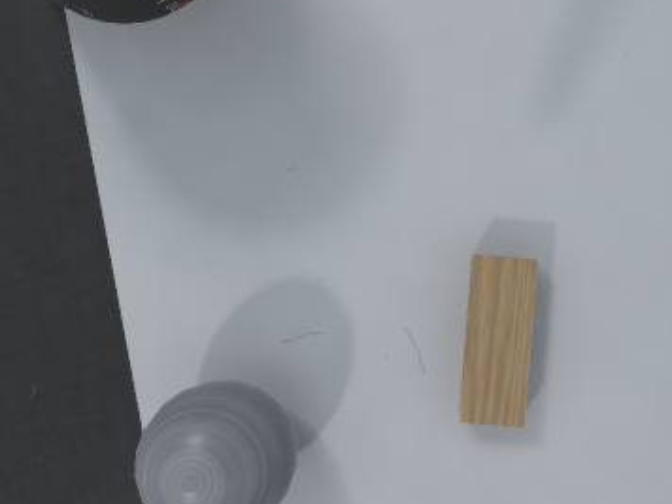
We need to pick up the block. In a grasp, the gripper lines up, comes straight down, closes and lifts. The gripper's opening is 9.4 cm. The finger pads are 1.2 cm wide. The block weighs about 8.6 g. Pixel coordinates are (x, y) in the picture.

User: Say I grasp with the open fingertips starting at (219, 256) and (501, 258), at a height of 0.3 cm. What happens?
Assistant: A finger hits the block on the way in.
